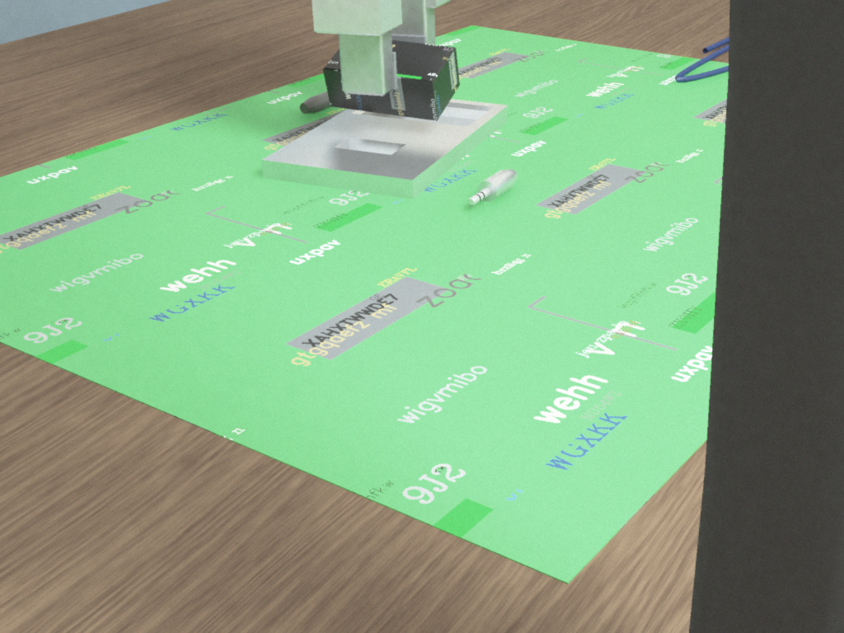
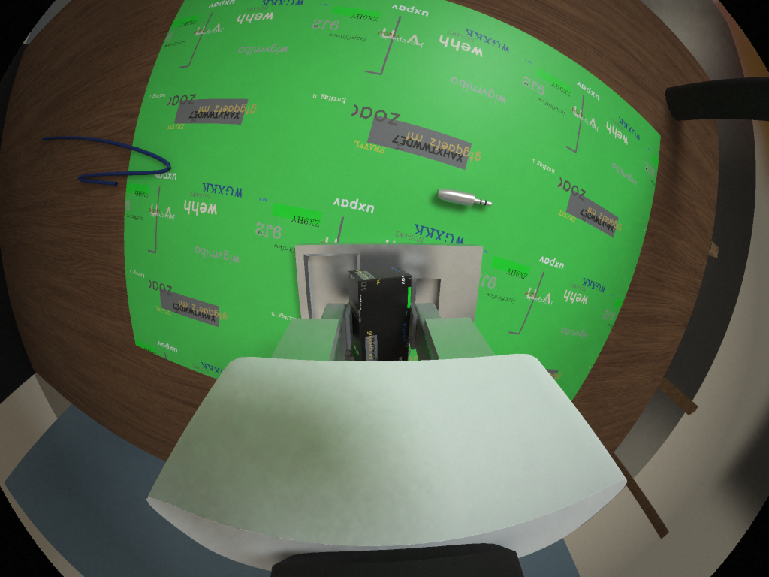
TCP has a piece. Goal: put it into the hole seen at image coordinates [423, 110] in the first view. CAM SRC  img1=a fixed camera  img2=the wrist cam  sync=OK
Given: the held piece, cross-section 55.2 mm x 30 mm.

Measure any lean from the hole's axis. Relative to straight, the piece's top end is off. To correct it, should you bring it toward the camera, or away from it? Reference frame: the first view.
away
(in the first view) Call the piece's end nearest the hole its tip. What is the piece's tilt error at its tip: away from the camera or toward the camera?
The tip is off by 18° away from the camera.
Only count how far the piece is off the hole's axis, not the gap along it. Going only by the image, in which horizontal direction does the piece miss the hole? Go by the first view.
Leftward
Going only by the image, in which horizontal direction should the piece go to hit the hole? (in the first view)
Rightward
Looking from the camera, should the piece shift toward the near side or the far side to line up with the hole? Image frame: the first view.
Far side
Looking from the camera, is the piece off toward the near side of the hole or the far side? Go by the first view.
Near side
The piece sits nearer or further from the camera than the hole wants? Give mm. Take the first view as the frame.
Nearer, 22.8 mm.
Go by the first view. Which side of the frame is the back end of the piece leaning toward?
Left
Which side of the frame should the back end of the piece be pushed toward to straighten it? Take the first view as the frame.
Right
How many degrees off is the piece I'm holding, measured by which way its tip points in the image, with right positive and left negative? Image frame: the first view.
6°
